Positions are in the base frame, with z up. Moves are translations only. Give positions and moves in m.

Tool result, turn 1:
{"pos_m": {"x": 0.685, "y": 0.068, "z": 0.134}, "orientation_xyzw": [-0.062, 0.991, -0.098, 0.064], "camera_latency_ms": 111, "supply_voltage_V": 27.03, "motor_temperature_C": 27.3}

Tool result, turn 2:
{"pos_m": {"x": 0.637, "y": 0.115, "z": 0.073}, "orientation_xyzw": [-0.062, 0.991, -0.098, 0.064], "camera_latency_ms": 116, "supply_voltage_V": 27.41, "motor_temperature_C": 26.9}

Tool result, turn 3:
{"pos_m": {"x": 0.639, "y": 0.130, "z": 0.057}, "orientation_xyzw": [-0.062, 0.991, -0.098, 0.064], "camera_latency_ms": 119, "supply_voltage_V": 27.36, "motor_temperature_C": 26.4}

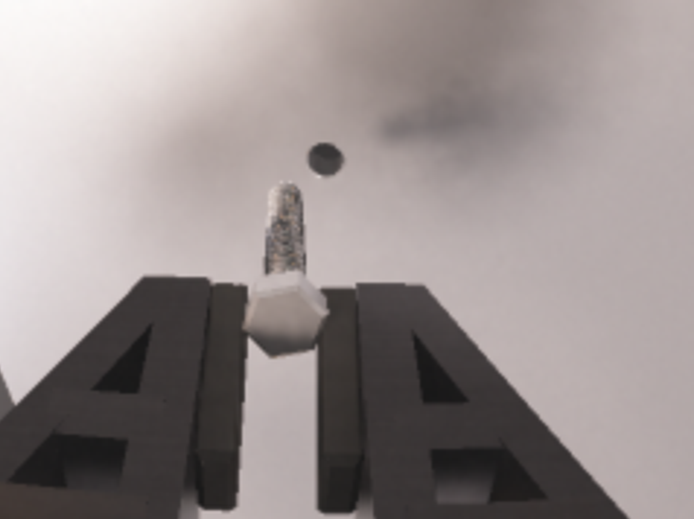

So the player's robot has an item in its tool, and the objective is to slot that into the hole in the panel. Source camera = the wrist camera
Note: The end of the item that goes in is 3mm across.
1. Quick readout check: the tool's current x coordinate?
0.639 m

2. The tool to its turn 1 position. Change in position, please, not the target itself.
{"x": 0.046, "y": -0.062, "z": 0.077}

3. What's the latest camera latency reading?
119 ms
